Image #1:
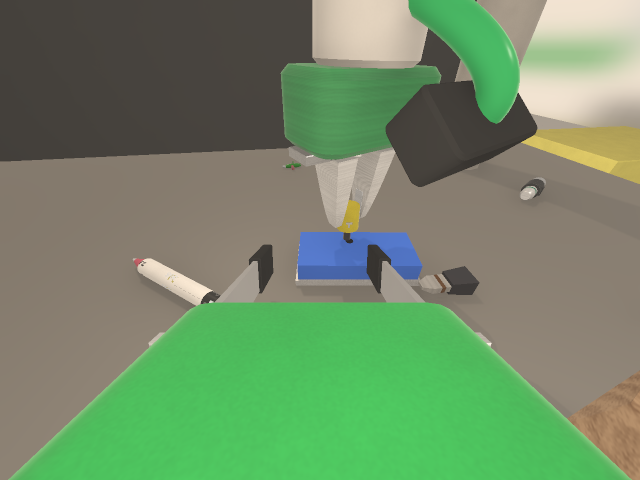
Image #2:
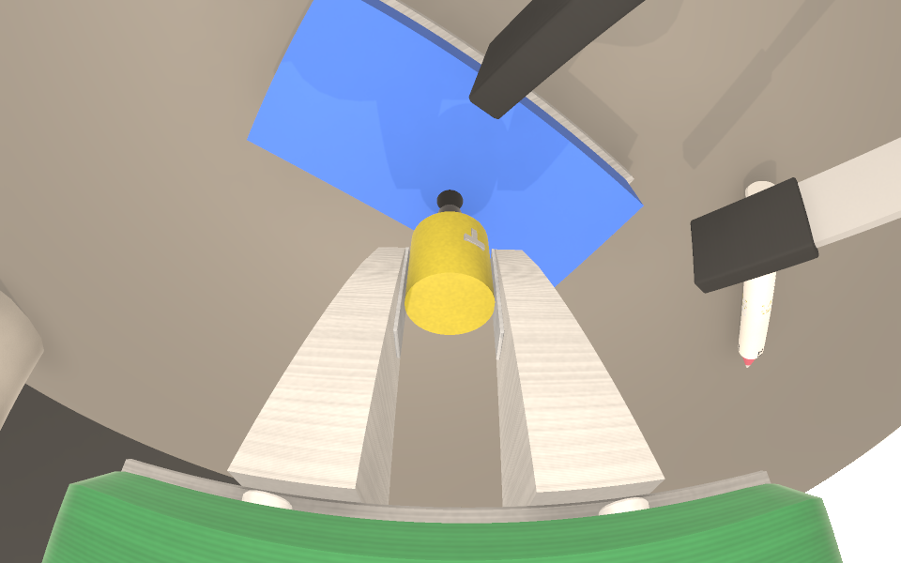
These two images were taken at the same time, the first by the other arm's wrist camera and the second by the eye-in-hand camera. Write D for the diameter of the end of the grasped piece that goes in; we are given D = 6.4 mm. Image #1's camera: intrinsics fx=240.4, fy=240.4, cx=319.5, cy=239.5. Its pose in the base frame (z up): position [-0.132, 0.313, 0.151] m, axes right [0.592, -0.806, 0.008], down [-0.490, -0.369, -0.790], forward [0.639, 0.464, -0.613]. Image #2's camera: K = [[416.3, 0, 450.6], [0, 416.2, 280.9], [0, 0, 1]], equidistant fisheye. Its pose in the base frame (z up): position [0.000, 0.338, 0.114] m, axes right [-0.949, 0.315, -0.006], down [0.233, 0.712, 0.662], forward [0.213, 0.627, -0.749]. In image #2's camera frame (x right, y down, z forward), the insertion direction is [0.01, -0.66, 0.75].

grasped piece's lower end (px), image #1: (346, 238)
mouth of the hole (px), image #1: (349, 240)
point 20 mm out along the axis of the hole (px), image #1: (351, 222)
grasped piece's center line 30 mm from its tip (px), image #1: (348, 208)
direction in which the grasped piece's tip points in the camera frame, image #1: [0.02, 0.80, 0.60]
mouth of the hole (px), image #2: (449, 201)
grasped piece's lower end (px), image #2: (449, 214)
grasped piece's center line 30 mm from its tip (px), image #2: (449, 294)
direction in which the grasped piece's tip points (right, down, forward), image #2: [0.00, -0.69, 0.73]
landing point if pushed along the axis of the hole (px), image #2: (449, 213)
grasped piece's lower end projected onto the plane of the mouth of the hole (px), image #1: (346, 238)
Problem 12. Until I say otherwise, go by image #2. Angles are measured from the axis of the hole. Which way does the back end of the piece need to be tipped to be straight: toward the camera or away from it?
The back end needs to be tipped toward the camera.
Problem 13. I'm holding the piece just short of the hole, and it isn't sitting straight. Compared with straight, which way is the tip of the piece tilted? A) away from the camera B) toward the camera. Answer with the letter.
B
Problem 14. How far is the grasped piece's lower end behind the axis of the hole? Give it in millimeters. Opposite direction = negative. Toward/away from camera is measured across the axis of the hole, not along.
3.8
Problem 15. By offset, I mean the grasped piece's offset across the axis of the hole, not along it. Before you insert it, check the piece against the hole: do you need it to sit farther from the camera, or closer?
Closer
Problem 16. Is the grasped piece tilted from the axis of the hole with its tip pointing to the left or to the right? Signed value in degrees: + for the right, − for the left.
0
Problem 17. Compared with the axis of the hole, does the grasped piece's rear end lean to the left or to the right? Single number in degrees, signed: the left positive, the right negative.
0
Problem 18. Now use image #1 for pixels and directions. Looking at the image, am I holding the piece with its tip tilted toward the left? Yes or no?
No
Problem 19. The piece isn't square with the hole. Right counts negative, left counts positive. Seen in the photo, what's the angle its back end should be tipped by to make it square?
-2°
